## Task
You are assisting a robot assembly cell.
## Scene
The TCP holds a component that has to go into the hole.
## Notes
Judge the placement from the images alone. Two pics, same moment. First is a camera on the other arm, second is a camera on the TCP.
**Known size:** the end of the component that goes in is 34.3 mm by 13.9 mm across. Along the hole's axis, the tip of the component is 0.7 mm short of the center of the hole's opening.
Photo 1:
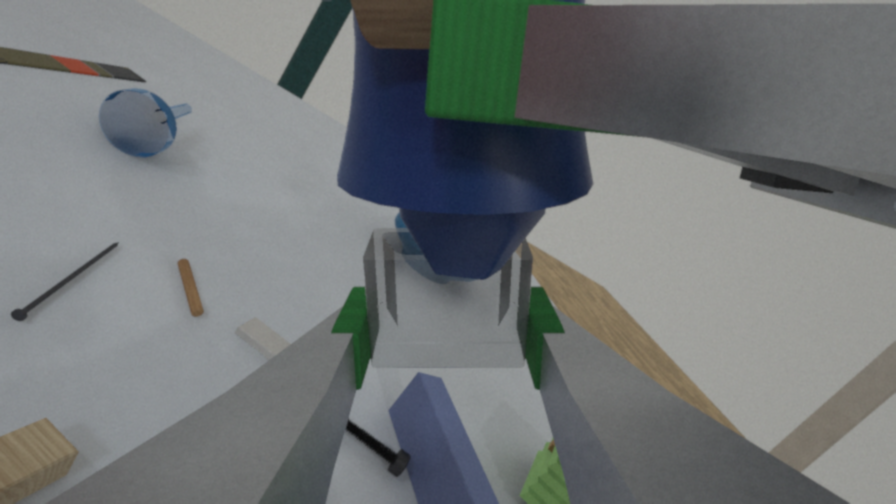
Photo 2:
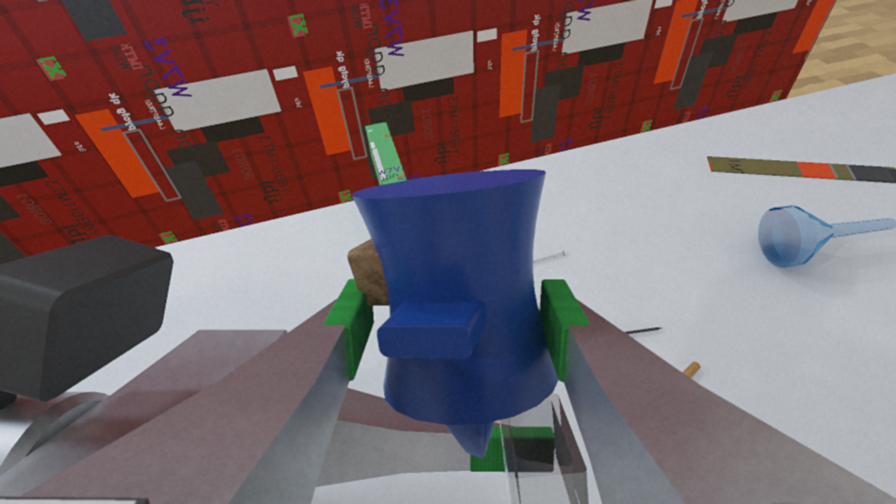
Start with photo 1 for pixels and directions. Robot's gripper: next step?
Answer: Roll the component 14° anticlockwise, as seen from its rear end. Move the component 3.6 mm to the left and 18.2 mm away from the viewer. Then push it straight in.
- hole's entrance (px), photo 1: (447, 242)
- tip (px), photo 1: (462, 270)
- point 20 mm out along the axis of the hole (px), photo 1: (447, 168)
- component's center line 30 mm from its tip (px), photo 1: (465, 138)
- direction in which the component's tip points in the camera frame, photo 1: [-0.01, 0.92, 0.40]
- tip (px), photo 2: (478, 440)
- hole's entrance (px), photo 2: (536, 430)
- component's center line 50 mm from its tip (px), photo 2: (460, 286)
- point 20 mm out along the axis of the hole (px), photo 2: (531, 372)
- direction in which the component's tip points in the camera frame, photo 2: [0.11, 0.97, 0.23]
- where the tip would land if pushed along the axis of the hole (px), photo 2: (478, 442)
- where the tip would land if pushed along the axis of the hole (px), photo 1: (462, 273)
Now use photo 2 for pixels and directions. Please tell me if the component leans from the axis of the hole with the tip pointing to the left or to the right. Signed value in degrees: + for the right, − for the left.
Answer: 0
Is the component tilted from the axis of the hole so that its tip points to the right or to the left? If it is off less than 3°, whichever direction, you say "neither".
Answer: neither
